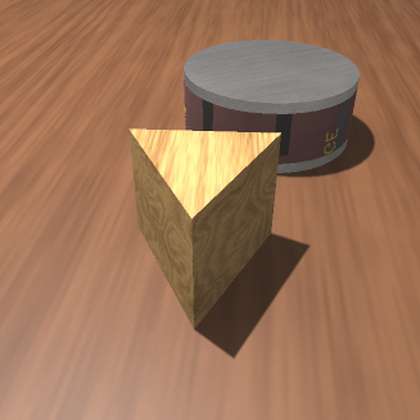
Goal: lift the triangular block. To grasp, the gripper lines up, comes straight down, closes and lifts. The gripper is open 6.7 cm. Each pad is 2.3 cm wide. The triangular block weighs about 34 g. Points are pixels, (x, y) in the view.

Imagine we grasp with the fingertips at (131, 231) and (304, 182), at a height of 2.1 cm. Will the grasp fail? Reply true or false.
false
